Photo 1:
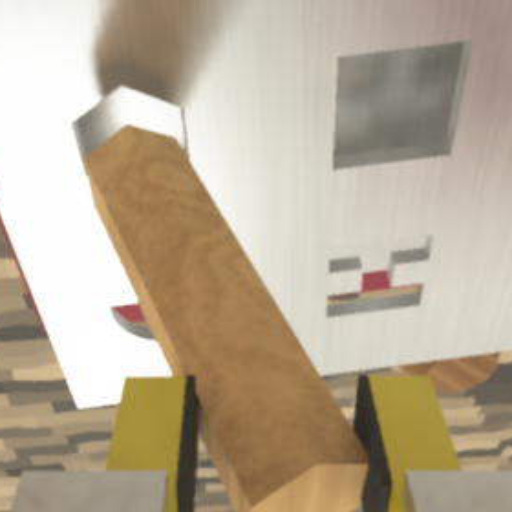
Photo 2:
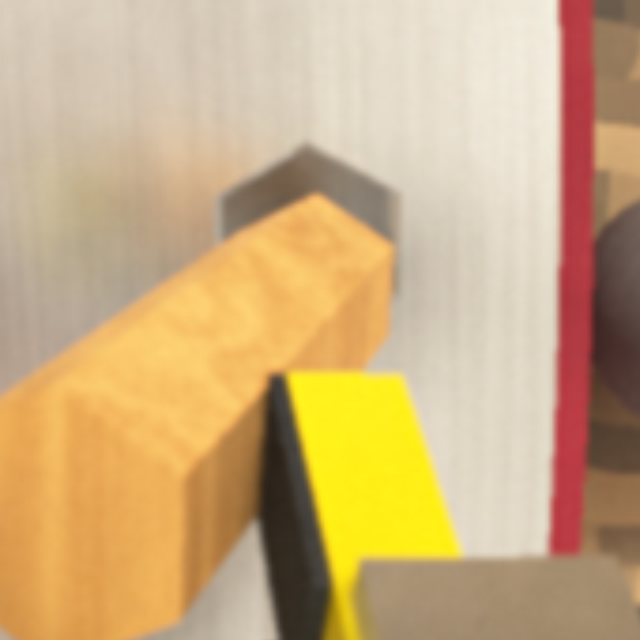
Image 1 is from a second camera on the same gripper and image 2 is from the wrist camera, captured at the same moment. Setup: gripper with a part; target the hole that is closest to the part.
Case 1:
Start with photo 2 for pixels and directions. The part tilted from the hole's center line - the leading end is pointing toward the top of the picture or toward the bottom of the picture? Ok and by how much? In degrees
Up, 2°
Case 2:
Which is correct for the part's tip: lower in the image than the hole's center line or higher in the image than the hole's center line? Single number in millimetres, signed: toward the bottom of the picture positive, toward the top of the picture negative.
2.8
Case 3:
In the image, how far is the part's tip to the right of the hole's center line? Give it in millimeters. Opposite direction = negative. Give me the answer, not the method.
0.1
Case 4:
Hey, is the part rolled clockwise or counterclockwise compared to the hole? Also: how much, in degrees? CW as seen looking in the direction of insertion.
Clockwise, 3°
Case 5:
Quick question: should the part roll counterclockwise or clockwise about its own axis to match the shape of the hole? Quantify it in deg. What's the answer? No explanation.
Counterclockwise, 3°
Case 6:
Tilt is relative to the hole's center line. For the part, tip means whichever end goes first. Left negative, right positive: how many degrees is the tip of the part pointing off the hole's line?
15°
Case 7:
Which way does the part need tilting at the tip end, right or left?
Left
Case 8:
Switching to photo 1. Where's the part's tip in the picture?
(133, 171)
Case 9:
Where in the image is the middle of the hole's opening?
(132, 143)
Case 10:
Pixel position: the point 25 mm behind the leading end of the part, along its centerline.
(167, 235)
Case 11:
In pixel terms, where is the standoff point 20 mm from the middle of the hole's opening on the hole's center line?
(136, 195)
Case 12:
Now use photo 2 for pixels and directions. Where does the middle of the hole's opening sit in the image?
(308, 247)
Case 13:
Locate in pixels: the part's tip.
(313, 283)
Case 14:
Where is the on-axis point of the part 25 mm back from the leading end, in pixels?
(271, 323)
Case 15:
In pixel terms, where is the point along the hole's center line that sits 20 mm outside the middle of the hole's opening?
(315, 270)
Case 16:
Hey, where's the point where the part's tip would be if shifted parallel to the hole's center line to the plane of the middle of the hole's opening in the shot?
(308, 265)
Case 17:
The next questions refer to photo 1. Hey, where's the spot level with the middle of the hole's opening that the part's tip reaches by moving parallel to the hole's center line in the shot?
(130, 133)
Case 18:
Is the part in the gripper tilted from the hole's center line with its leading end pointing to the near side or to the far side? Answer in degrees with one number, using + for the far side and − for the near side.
3
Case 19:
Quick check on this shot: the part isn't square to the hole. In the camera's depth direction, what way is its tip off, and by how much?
Away from the camera, 3°
